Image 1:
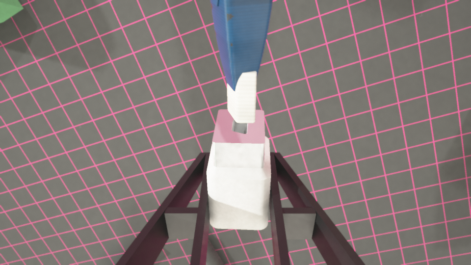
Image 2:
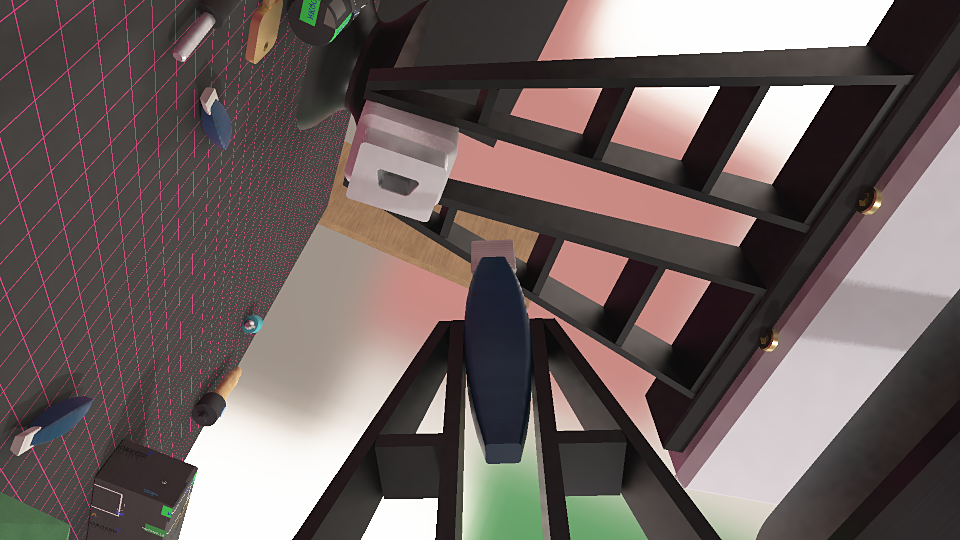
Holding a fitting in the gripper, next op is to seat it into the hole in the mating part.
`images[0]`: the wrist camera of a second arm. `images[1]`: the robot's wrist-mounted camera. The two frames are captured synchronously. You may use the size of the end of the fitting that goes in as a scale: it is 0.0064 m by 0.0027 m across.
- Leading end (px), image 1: [240, 114]

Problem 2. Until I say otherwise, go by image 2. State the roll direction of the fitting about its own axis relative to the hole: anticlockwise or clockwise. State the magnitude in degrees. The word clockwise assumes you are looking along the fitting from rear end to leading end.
Anticlockwise, 22 degrees
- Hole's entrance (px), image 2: [395, 183]
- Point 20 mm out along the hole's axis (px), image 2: [381, 250]
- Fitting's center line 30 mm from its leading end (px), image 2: [499, 386]
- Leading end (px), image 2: [492, 247]
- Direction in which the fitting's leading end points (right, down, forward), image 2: [-0.01, -0.57, 0.82]
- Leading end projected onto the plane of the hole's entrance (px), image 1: [239, 172]

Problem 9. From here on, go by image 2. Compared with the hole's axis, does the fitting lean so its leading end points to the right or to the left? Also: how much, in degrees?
Left, 1 degree

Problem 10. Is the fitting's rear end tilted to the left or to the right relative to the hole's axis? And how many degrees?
Right, 1 degree
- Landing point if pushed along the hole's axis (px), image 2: [491, 210]

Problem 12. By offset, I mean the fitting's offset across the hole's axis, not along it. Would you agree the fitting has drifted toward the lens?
No

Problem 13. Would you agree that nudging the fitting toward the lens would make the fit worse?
No
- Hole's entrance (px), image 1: [239, 125]
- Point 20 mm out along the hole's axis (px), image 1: [240, 30]
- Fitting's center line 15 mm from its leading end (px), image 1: [240, 15]
